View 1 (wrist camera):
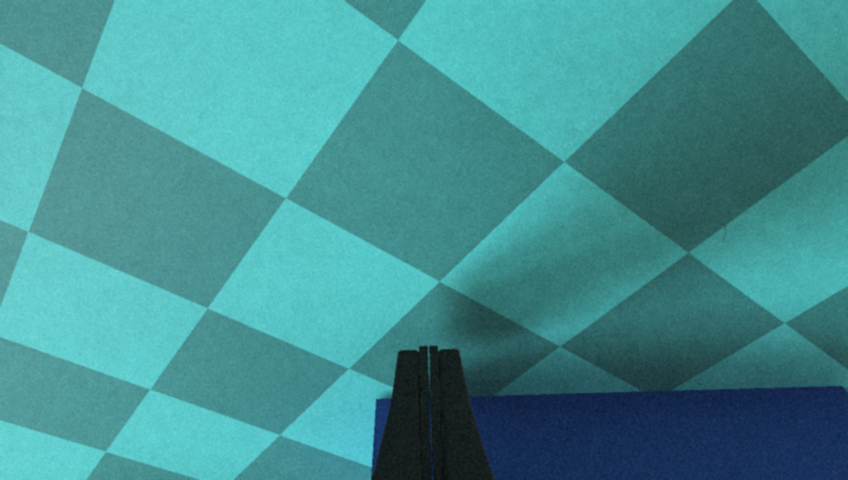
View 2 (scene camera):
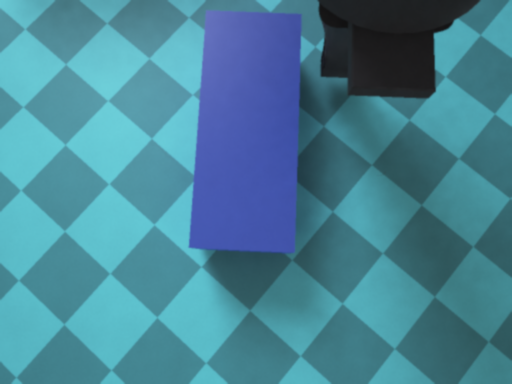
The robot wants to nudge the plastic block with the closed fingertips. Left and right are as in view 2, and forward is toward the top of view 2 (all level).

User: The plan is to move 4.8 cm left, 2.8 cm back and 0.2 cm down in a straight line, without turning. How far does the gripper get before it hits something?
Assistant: About 1.3 cm
